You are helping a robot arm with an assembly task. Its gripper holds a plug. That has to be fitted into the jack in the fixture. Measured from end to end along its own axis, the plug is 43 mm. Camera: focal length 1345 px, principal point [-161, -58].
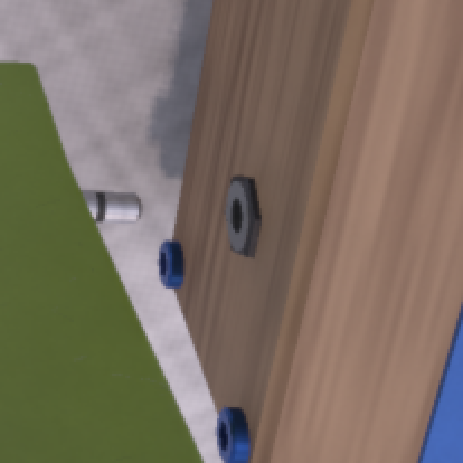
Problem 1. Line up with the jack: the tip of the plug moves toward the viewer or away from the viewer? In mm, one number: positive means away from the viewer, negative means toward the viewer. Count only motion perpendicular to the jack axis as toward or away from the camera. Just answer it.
-0.6

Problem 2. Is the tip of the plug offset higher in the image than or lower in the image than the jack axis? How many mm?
0.4 mm higher

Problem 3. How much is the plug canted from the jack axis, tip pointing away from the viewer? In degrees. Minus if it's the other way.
2

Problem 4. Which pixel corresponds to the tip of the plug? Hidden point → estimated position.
[138, 208]

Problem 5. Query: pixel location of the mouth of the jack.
[237, 215]

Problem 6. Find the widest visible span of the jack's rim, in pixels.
36

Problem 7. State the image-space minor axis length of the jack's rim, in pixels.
11

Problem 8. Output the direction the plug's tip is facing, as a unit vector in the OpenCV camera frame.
[1.00, 0.06, 0.04]

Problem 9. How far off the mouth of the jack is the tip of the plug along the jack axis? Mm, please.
11.0 mm

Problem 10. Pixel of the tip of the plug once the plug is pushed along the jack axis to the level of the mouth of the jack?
[235, 212]
